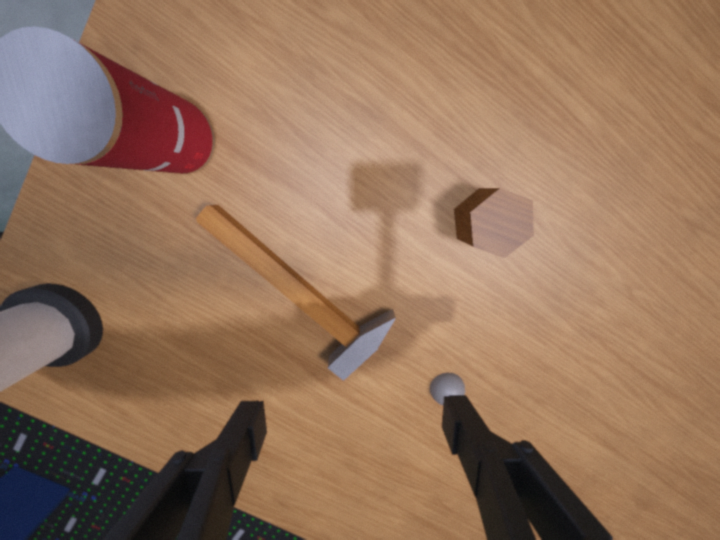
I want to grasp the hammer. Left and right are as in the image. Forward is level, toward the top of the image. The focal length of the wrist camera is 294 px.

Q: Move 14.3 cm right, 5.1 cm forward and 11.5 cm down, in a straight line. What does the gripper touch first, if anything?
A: Nothing

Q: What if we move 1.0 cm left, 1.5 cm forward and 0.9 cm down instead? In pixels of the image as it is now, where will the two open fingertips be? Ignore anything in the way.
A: (248, 380) and (420, 376)

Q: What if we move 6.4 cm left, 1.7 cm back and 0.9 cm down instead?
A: (154, 432) and (320, 427)

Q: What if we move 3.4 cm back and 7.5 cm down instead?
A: (296, 381) and (410, 378)

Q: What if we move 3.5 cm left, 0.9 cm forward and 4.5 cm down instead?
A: (229, 353) and (369, 350)

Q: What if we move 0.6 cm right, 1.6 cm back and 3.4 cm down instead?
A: (292, 396) and (433, 392)

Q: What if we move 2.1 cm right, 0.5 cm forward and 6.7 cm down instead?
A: (320, 340) and (444, 337)

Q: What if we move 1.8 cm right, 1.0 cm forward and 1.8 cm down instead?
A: (306, 376) and (466, 372)

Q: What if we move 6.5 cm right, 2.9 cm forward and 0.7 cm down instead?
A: (393, 355) and (566, 351)
